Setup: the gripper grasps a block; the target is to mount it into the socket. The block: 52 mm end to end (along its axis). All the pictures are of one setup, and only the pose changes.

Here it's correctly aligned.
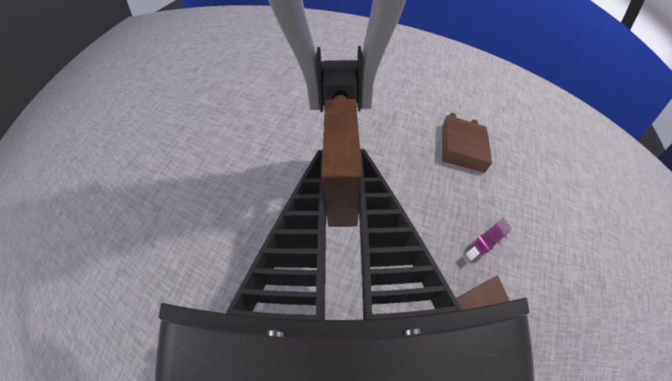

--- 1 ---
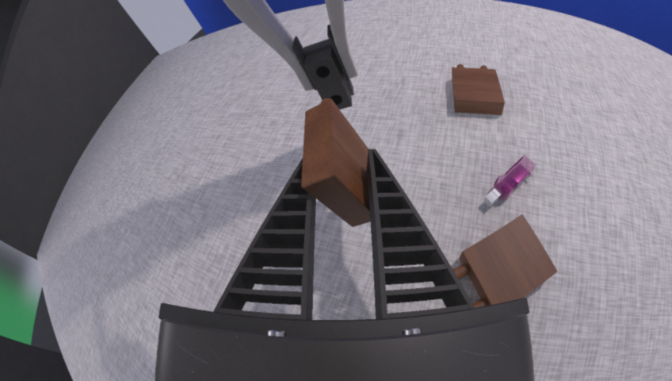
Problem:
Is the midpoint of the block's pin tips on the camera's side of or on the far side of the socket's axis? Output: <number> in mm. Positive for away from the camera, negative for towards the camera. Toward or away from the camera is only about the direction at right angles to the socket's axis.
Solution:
1.1
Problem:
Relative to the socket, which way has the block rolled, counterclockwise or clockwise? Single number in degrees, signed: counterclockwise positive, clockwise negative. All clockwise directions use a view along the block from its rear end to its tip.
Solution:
11
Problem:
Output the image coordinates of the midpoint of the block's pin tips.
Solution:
[338, 117]
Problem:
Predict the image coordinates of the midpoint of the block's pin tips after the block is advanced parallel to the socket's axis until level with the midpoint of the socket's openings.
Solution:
[337, 88]

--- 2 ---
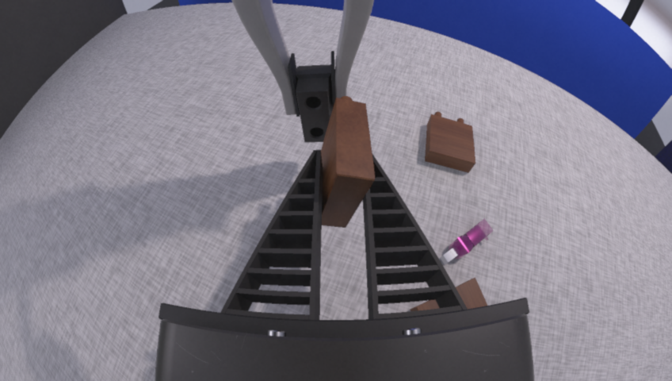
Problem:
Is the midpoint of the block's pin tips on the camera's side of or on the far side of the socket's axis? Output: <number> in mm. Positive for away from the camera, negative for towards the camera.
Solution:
-4.0
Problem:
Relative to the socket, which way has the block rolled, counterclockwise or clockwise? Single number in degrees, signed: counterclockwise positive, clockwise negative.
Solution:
-15
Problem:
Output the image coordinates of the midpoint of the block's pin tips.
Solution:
[340, 116]
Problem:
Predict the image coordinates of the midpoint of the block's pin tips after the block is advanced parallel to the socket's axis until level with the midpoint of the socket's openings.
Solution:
[340, 114]

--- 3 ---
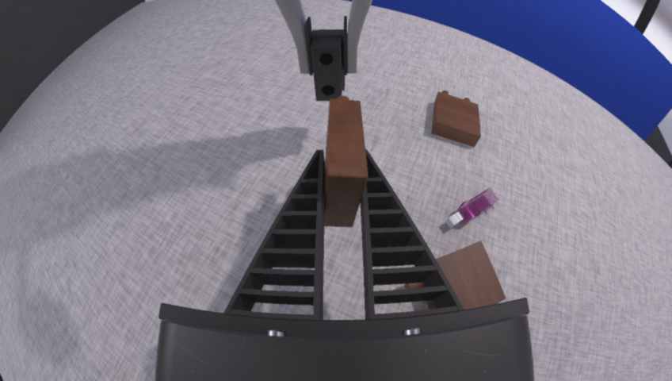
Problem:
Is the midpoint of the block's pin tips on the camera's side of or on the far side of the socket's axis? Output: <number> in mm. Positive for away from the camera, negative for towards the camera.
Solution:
7.1
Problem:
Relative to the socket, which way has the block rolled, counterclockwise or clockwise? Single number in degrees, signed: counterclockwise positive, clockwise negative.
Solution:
-6
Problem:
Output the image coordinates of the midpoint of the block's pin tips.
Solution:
[340, 116]
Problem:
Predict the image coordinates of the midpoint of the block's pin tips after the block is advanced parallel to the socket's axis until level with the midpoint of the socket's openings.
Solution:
[342, 87]

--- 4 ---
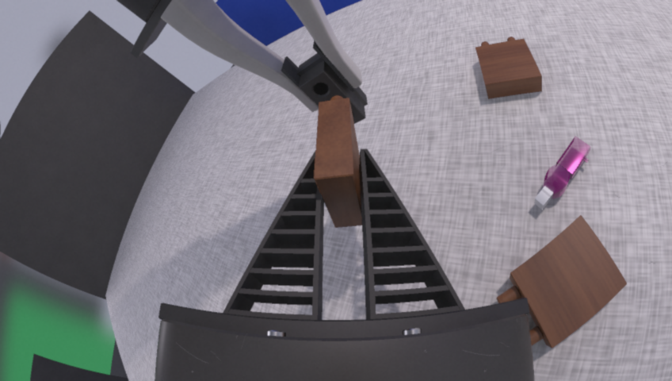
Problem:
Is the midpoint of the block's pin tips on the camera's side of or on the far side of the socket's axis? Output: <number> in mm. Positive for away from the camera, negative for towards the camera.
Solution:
4.6
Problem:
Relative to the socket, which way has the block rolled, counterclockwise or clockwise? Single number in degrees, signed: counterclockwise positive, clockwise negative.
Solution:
-26
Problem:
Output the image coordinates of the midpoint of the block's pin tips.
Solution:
[341, 116]
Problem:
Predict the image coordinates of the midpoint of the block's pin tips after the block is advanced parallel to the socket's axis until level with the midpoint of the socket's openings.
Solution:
[340, 110]

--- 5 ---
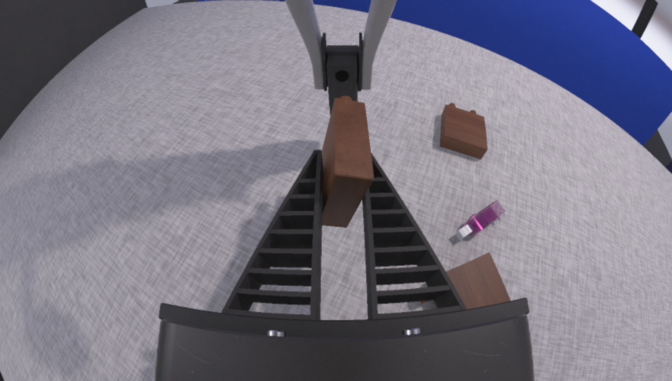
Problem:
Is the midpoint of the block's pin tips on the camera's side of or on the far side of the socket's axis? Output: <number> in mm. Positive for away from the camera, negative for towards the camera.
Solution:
-0.1
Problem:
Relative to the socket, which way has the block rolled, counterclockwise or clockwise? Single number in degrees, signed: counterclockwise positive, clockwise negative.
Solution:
-13
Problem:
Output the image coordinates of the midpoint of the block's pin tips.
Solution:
[340, 116]
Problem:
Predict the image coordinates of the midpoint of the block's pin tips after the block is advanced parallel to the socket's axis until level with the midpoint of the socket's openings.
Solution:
[341, 92]

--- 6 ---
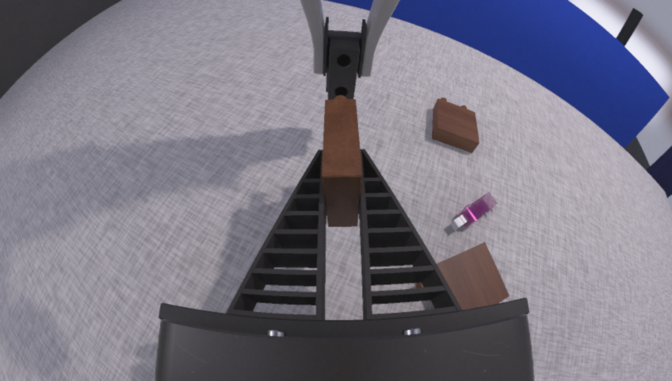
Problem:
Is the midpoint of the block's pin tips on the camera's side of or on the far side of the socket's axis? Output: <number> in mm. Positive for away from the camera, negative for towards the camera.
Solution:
7.8
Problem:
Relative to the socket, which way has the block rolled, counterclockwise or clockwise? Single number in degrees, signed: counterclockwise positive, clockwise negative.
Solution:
5
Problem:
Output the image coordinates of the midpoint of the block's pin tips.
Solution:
[340, 116]
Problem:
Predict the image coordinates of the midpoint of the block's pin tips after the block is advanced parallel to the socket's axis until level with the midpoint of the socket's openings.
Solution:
[340, 88]

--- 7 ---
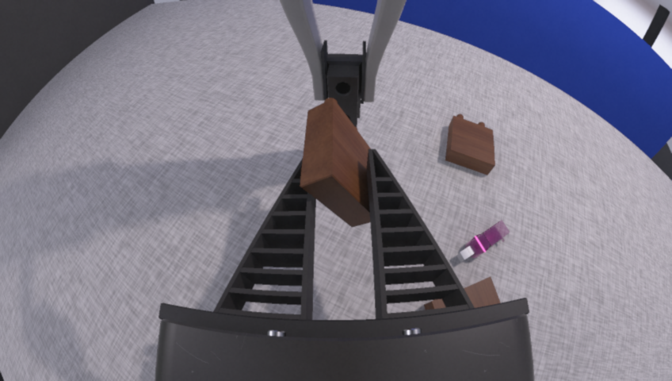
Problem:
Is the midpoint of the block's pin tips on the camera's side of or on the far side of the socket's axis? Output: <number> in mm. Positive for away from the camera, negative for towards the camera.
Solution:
0.1
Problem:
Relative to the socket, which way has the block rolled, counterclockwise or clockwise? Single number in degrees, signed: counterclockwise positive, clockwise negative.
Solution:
29
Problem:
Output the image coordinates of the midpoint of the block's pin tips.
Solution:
[341, 116]
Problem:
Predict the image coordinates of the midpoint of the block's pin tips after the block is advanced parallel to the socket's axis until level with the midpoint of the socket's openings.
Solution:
[342, 105]
